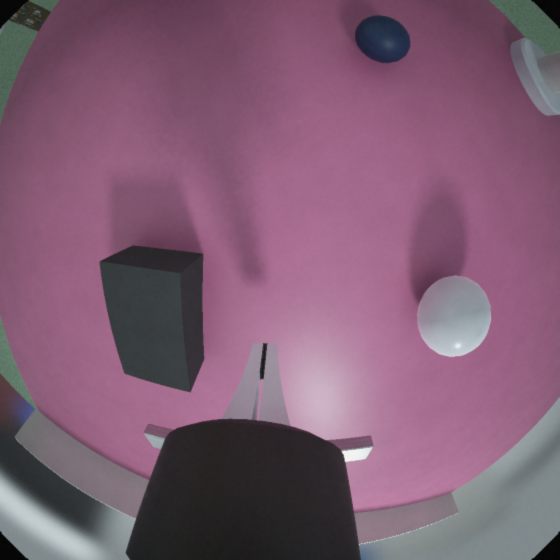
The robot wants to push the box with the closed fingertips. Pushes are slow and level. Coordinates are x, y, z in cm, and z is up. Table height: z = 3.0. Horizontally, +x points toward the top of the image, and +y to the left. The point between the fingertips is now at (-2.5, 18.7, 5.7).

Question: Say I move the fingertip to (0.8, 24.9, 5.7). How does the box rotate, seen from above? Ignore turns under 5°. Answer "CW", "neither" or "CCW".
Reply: CCW

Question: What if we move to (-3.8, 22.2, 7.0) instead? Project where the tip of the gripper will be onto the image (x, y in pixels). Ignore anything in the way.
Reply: (209, 371)

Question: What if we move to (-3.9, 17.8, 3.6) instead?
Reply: (281, 343)

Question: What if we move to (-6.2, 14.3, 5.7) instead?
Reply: (329, 384)
